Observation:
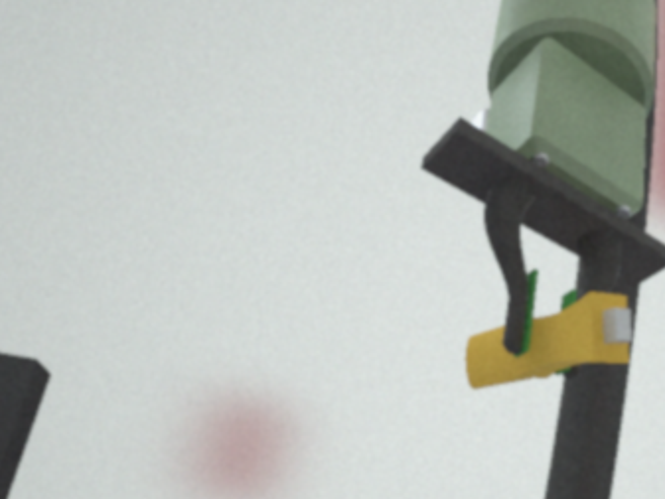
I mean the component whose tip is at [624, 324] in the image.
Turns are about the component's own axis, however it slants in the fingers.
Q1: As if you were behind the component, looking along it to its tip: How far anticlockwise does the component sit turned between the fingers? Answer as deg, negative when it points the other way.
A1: -18.8
